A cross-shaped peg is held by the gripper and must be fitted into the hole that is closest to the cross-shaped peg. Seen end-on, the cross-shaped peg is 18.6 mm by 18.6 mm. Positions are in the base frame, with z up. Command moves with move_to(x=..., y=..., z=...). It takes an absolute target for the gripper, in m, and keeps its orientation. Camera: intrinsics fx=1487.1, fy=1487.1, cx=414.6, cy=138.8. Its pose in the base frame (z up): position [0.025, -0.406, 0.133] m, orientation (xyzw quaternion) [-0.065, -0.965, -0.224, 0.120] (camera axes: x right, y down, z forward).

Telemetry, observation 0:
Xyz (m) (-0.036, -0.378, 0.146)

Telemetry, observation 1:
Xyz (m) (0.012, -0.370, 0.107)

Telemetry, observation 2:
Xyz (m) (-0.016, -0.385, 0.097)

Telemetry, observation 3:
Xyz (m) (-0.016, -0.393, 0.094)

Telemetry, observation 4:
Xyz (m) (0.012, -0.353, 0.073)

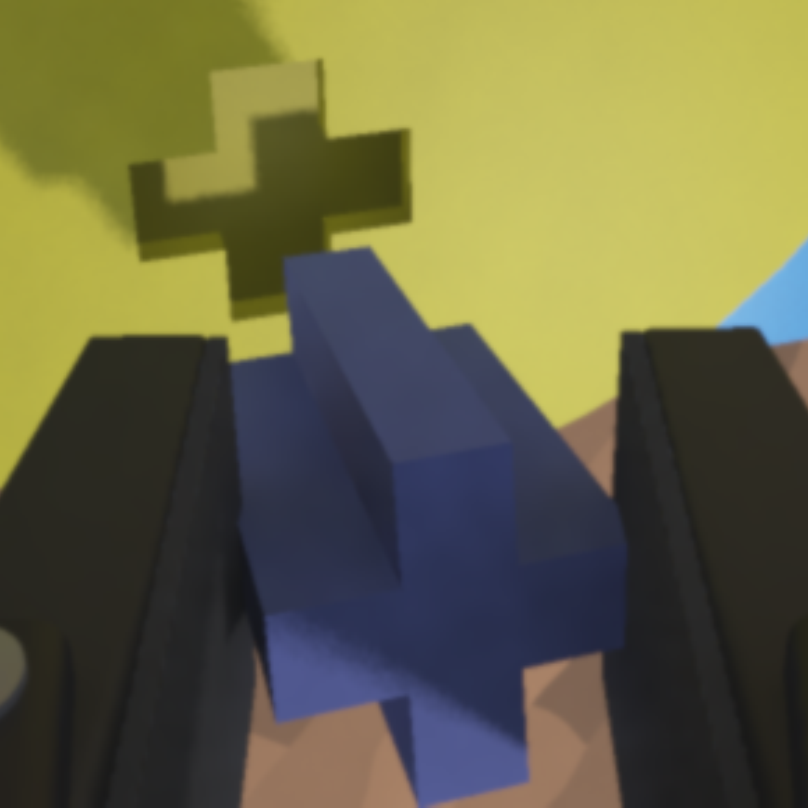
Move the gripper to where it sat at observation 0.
move_to(x=-0.036, y=-0.378, z=0.146)
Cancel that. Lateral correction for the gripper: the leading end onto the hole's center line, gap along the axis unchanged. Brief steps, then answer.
Now at (0.012, -0.353, 0.073)
Move by (0.000, -0.005, 0.000)
x: 0.012 + 0.000 = 0.012
y: -0.353 - 0.005 = -0.358
z: 0.073 + 0.000 = 0.073
So: move_to(x=0.012, y=-0.358, z=0.073)
